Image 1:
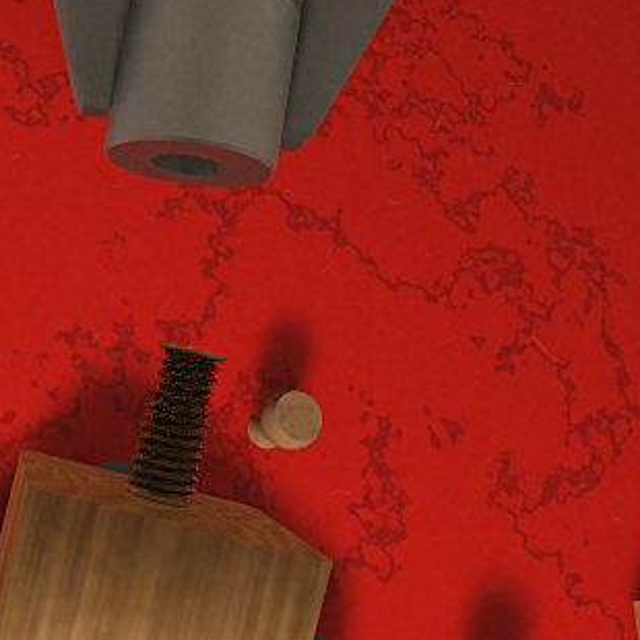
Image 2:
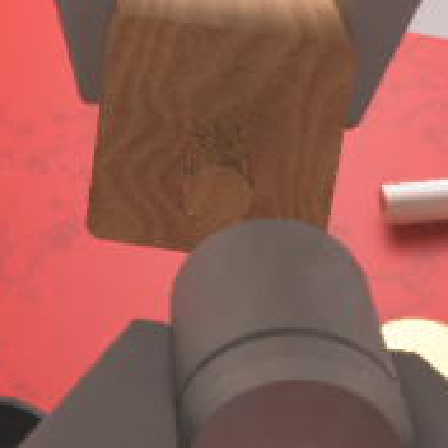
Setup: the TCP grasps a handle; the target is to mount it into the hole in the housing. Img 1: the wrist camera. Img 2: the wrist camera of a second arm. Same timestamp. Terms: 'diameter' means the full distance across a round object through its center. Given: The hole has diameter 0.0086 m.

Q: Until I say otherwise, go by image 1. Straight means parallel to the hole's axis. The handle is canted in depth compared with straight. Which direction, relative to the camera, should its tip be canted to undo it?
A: Away from the camera
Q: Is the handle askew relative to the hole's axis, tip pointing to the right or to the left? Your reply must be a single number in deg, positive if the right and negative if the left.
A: 4
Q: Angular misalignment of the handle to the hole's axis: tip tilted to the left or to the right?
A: Right
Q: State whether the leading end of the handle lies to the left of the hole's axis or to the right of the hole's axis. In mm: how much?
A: 4.1 mm right
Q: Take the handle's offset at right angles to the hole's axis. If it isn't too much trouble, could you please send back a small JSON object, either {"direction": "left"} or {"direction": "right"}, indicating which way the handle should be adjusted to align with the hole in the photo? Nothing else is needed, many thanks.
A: {"direction": "left"}
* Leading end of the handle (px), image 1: [194, 349]
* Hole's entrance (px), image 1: [187, 165]
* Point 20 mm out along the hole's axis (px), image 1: [159, 333]
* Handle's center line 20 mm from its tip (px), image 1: [152, 518]
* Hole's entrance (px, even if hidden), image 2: [269, 305]
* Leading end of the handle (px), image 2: [216, 198]
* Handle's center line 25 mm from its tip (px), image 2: [217, 124]
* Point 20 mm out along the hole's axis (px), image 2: [253, 207]
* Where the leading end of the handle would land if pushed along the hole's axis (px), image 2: [227, 299]
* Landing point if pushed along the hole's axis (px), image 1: [223, 171]
